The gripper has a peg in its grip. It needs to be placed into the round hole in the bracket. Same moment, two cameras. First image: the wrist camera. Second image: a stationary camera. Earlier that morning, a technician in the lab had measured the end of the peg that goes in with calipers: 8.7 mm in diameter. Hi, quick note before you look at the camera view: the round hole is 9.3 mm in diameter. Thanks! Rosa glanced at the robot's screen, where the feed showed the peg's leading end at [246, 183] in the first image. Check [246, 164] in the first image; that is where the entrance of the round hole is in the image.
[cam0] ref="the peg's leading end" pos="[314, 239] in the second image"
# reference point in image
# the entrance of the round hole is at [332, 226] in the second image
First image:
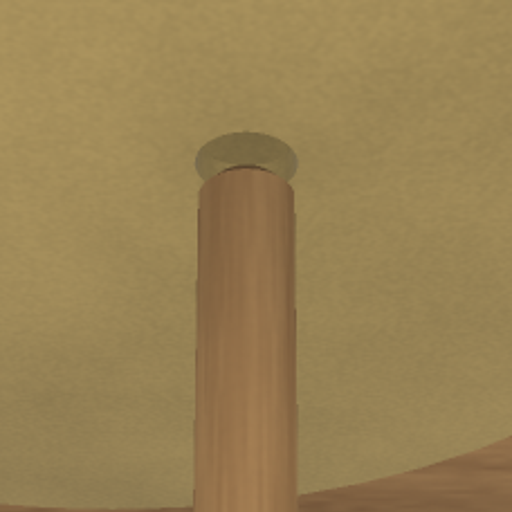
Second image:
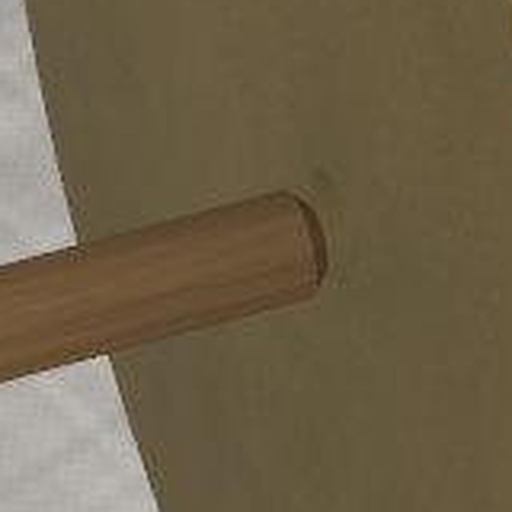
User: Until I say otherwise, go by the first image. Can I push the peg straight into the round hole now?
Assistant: Not yet. Move the peg 0.9 mm to the near side. Then slide it straight in.
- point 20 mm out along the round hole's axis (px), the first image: [245, 359]
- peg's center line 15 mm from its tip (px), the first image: [246, 330]
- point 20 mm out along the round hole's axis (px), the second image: [86, 289]
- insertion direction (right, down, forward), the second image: [0.95, -0.26, 0.15]
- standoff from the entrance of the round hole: 1.4 mm
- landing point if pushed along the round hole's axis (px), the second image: [331, 235]
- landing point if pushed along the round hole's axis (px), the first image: [246, 170]
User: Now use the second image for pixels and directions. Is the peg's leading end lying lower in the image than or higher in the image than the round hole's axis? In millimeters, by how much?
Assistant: 0.6 mm lower
